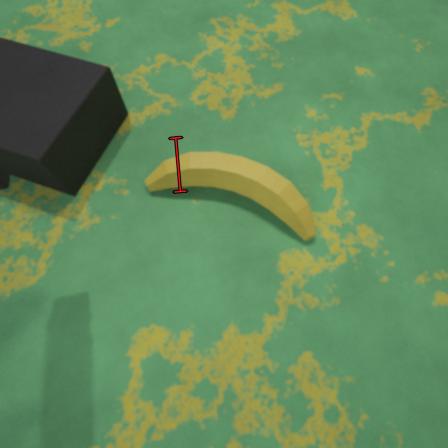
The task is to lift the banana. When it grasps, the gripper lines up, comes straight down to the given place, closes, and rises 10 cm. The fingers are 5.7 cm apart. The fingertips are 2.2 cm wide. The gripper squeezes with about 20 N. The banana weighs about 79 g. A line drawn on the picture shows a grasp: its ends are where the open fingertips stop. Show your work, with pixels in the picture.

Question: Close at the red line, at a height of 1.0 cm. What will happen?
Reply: Open fingertips: (175, 137) and (180, 191)
Way in: clear.
The fingers overlap it by 1.7 cm from their tips.
Width at the pads: 2.9 cm
Once gripped, the pads press on it about 10° from head-on.
Weight: about 79 g
Center of mass: (235, 182), 5.1 cm horizontally from the middle of where it's gripped
The pads can hold that.
Answer: It's held firmly, and lifts cleanly.
